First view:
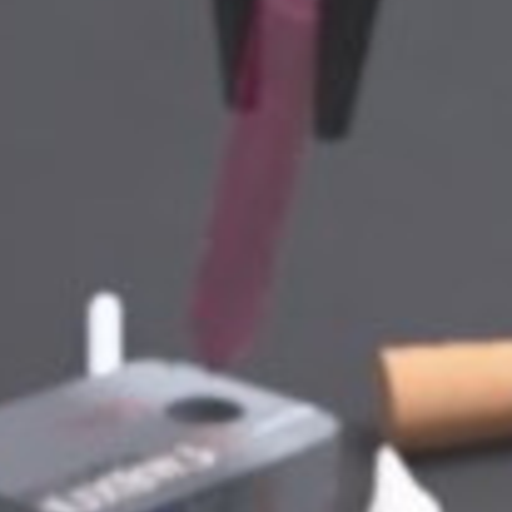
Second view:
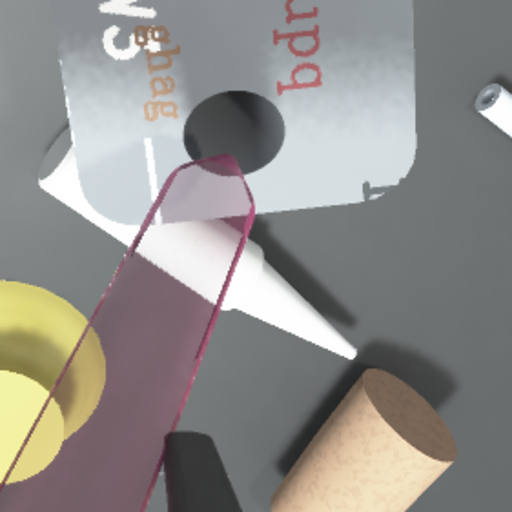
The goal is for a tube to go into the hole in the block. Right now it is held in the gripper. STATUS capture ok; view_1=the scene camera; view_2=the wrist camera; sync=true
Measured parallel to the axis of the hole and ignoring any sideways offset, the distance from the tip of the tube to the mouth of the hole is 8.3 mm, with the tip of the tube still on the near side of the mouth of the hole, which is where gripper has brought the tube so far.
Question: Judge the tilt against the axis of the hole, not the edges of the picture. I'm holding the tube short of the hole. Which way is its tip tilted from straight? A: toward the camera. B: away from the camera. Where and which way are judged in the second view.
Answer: B
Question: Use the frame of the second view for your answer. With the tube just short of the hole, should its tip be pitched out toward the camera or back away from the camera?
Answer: Out toward the camera
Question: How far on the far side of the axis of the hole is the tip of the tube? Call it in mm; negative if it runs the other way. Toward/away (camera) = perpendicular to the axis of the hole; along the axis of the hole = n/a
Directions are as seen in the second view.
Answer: -1.3
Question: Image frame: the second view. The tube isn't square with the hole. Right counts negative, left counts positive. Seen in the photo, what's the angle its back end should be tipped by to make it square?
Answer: -17.9°
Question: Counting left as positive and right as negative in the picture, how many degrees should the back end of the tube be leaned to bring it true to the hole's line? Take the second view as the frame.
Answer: -17.9°
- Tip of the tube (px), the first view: (211, 371)
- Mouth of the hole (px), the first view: (204, 410)
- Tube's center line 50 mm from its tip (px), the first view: (264, 144)
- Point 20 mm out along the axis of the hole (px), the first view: (208, 304)
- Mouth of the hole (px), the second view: (234, 134)
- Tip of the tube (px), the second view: (226, 163)
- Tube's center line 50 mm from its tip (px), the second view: (116, 404)
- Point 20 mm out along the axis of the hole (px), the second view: (255, 223)
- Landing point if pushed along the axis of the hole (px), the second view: (219, 129)
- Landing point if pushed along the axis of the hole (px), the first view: (209, 415)
